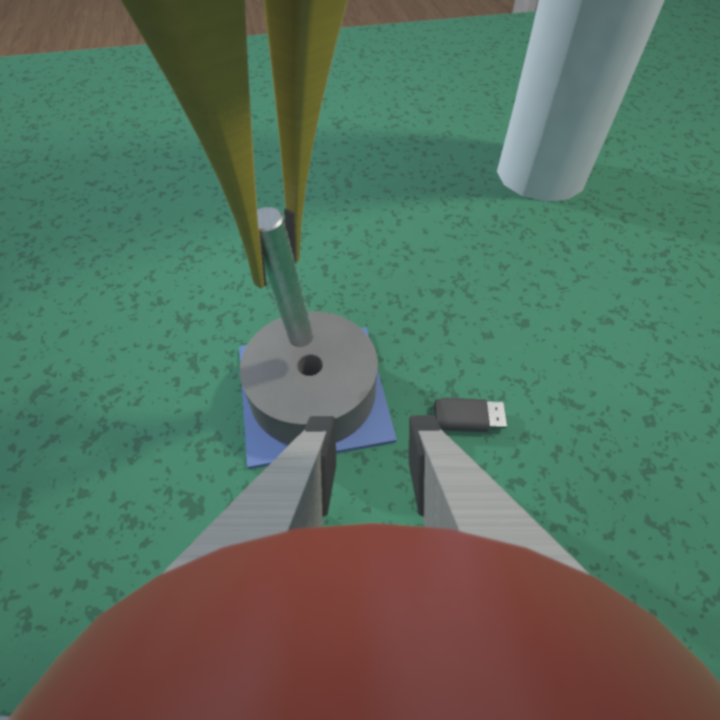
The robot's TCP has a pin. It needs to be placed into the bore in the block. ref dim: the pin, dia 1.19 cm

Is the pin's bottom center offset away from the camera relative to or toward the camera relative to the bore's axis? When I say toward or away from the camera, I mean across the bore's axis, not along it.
away
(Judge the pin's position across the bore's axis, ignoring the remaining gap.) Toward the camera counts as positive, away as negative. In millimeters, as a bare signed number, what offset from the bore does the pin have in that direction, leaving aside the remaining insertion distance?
-2.6
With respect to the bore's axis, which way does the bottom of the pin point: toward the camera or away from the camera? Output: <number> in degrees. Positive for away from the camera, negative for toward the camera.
3
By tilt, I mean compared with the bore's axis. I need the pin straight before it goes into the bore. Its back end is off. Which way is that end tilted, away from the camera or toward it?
Toward the camera.
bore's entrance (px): (310, 365)
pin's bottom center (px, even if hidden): (301, 337)
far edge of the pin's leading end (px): (299, 328)
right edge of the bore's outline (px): (322, 363)
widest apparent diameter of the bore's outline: 26 px
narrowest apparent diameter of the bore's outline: 21 px
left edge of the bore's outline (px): (297, 366)
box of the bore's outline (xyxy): [297, 354, 322, 375]
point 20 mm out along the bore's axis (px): (306, 340)
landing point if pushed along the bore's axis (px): (304, 361)
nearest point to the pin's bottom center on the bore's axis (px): (306, 341)
